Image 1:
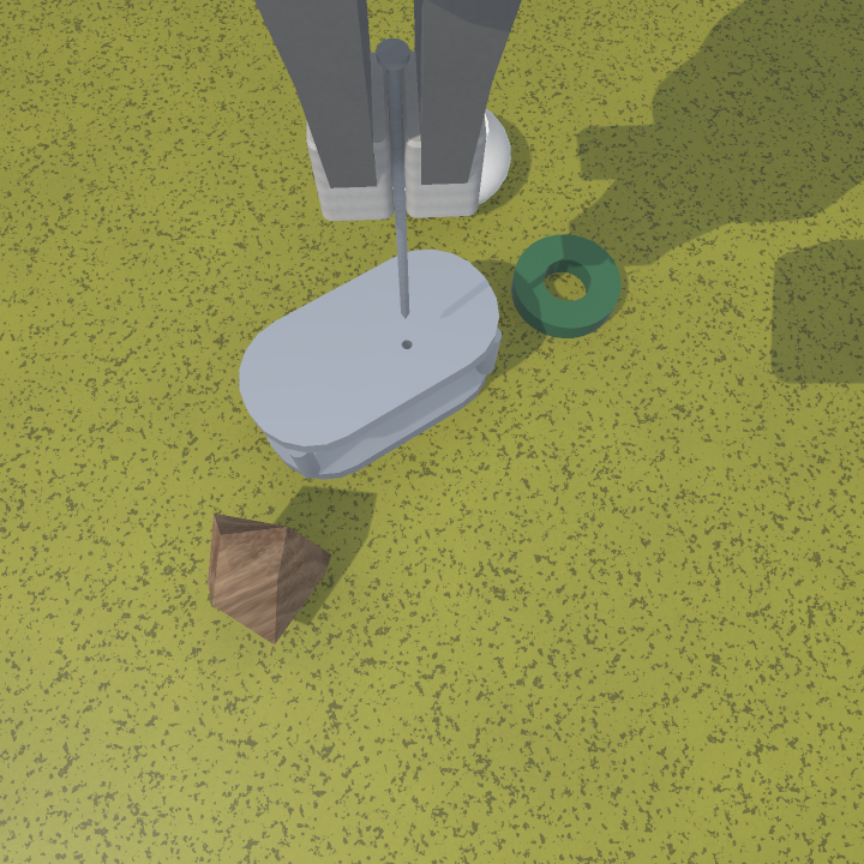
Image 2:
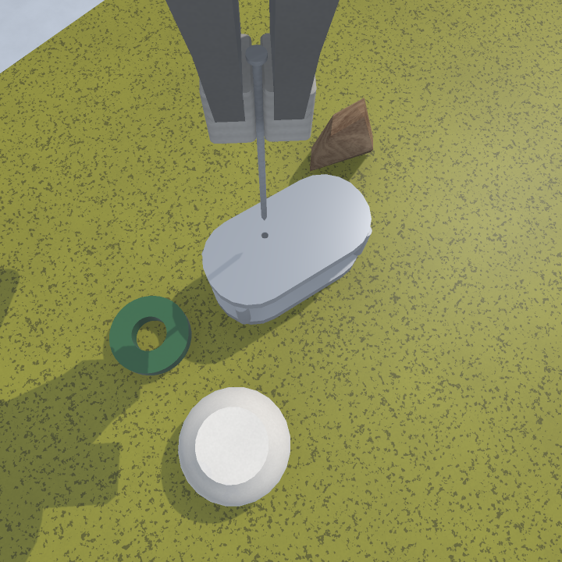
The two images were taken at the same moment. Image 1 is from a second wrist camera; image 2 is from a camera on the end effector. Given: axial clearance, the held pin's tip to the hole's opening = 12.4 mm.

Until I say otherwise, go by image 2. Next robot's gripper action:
It's lined up and straight, so slide it straight in.
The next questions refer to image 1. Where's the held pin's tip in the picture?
[405, 318]
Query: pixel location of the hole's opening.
[407, 344]
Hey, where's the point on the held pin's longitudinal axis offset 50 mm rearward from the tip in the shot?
[397, 159]
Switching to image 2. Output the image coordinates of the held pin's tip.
[264, 220]
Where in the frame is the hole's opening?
[264, 235]
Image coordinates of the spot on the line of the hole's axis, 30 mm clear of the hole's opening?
[262, 192]
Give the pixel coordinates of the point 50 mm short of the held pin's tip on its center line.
[259, 121]
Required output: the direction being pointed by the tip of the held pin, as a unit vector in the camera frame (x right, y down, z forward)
[-0.01, 0.32, 0.95]
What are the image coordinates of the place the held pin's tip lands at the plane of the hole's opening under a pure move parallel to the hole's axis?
[265, 235]
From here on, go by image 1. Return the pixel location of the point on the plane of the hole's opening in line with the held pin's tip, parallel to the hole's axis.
[406, 343]
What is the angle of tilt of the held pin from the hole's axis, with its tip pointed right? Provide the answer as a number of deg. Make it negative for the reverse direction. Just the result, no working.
0
